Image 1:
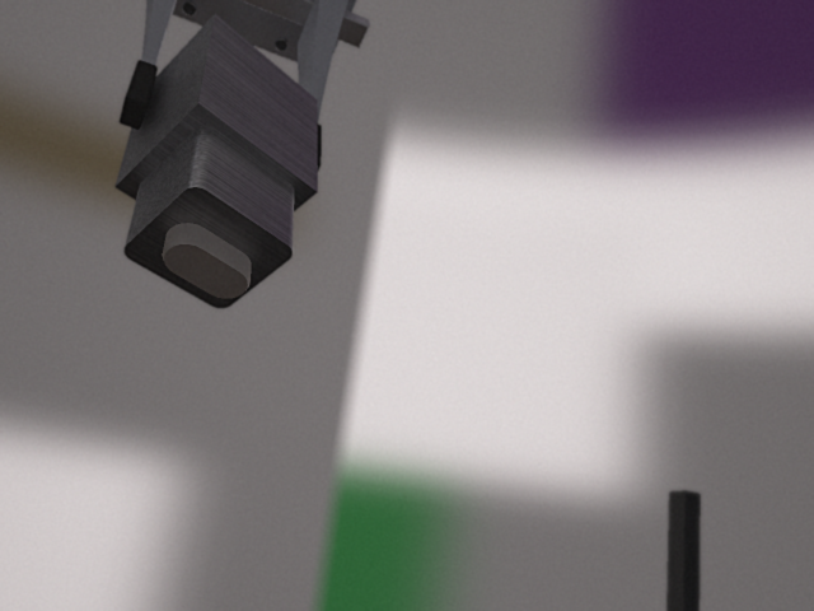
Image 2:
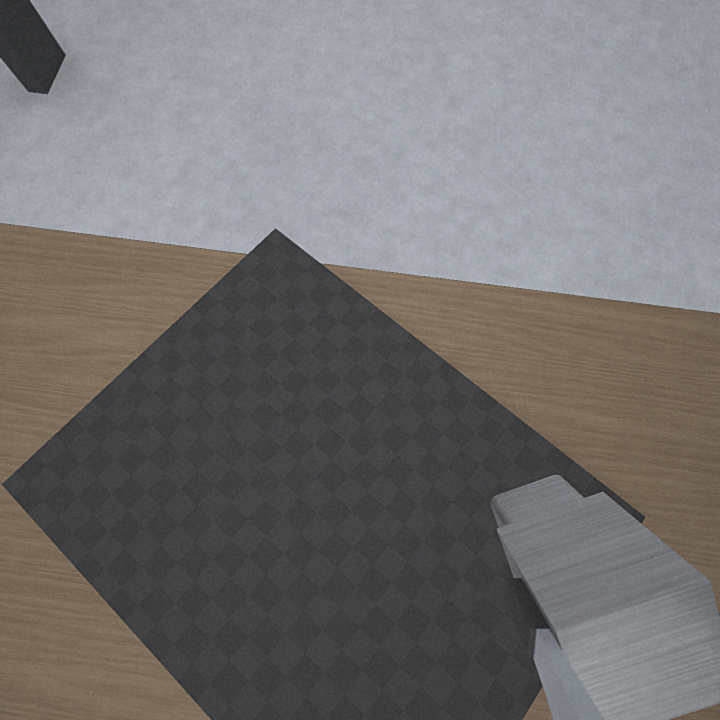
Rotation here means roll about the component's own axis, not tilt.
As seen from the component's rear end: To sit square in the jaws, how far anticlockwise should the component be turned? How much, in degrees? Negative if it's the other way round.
-22
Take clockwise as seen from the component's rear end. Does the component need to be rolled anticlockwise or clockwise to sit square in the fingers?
Clockwise
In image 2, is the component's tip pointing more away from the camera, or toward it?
Away
